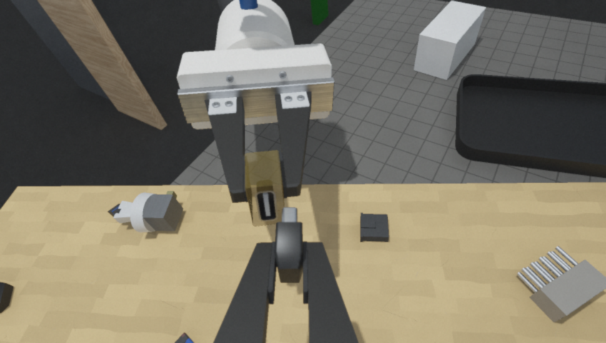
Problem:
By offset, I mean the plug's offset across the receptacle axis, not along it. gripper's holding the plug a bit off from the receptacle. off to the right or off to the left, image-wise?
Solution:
to the right

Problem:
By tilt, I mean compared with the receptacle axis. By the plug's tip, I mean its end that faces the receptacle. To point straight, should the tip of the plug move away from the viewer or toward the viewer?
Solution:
away

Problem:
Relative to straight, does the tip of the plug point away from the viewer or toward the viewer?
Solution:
toward

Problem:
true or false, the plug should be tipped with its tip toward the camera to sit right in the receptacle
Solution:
false

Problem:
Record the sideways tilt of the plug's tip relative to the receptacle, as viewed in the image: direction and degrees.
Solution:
Right, 7°

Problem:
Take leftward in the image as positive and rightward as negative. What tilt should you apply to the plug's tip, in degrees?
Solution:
7°

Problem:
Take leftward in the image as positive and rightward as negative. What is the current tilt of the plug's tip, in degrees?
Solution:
-7°
